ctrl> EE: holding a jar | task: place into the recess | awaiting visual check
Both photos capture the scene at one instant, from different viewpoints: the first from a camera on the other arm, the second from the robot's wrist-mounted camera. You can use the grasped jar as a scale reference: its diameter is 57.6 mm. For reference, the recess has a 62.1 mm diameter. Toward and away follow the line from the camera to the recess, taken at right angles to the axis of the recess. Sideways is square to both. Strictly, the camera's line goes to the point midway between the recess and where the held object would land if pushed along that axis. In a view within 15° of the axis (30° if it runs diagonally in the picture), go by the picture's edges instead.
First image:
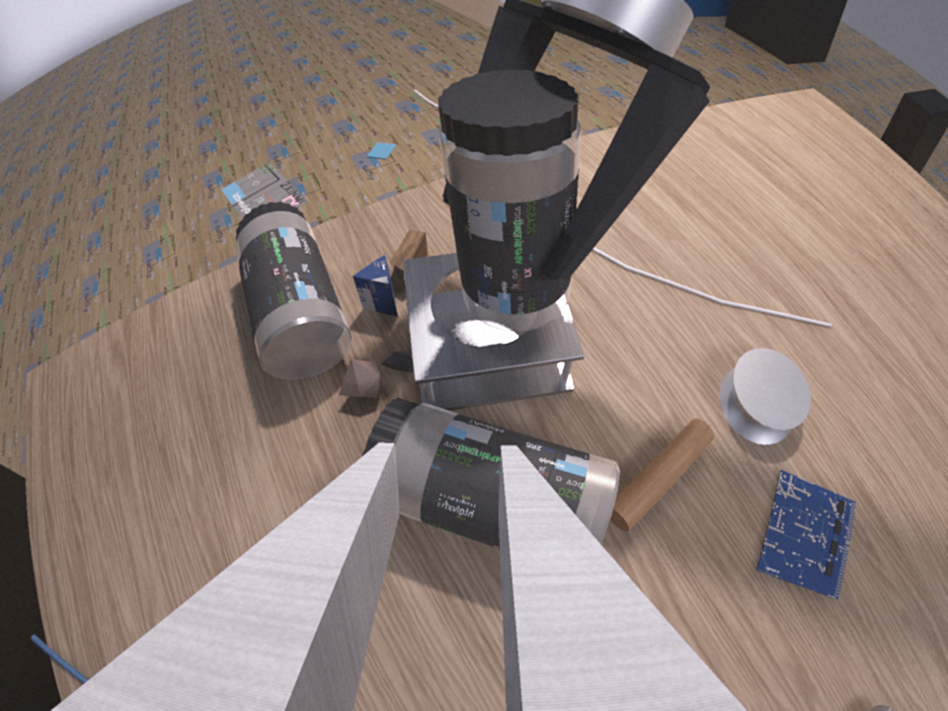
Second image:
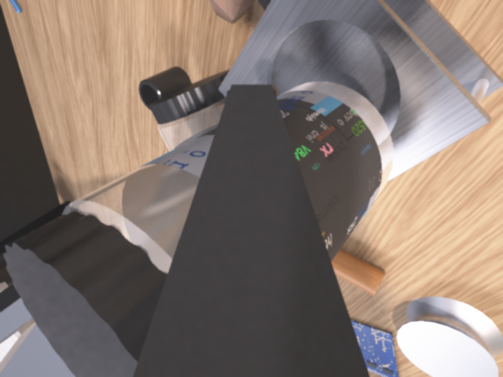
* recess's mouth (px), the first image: (484, 300)
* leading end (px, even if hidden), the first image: (516, 292)
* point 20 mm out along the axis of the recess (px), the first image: (484, 277)
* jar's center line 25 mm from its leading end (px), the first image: (515, 258)
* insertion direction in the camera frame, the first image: [0.01, 0.53, 0.85]
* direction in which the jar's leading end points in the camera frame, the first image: [0.08, 0.58, 0.81]
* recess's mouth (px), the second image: (326, 96)
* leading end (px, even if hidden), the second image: (325, 148)
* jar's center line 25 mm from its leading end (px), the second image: (297, 172)
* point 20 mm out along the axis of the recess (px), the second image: (304, 114)
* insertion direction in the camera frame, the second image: [0.57, -0.53, 0.63]
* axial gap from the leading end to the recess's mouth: 14.2 mm
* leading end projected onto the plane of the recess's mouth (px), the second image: (339, 134)
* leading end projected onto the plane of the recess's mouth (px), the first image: (515, 308)
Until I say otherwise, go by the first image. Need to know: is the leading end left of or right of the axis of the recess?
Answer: right
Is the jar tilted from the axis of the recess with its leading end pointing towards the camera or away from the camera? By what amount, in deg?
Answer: 4° towards
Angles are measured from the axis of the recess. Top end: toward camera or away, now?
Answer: away
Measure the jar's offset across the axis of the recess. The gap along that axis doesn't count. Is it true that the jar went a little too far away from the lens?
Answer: No
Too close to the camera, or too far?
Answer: Too close.
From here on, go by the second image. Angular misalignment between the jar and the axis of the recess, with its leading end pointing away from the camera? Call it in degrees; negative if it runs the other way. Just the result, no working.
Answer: 4
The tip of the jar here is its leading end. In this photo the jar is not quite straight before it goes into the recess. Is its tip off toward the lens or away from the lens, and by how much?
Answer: Away from the lens, 4°
